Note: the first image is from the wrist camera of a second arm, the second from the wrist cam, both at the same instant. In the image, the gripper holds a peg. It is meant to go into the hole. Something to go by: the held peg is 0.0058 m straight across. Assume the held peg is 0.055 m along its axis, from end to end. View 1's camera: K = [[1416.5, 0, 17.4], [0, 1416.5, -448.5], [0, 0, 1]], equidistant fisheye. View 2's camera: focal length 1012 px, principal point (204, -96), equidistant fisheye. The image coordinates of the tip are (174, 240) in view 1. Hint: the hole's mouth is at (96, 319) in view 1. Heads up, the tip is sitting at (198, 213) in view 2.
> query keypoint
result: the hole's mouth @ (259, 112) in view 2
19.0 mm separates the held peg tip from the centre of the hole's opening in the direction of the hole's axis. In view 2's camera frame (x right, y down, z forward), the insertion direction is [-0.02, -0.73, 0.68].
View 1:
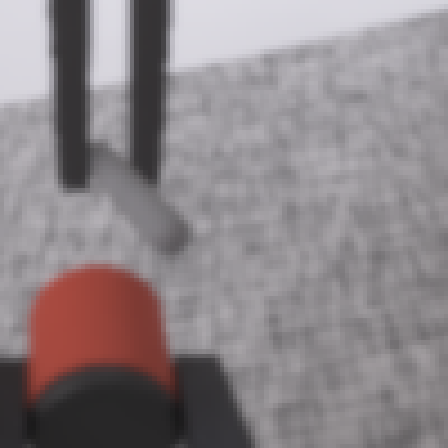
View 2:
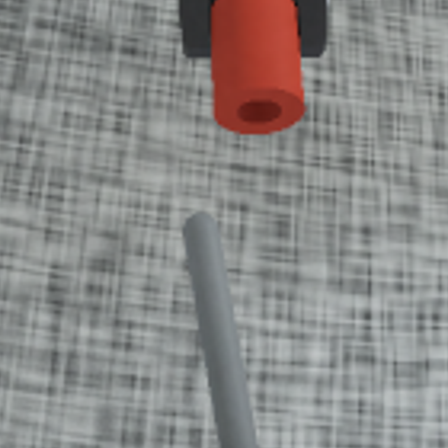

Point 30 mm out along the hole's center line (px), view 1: (89, 206)
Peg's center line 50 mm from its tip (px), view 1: (103, 163)
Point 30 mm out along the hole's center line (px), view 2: (268, 276)
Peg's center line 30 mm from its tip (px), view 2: (230, 398)
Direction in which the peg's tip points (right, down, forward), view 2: [-0.16, -0.86, 0.49]
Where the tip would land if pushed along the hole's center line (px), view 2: (196, 112)
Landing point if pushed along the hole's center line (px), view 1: (188, 315)
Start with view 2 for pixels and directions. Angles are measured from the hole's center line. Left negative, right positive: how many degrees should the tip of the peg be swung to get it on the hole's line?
7.8°
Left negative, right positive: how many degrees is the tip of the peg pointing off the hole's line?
-7.8°
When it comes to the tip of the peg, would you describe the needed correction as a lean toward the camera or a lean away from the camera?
Away
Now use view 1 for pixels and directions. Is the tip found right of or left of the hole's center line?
Right
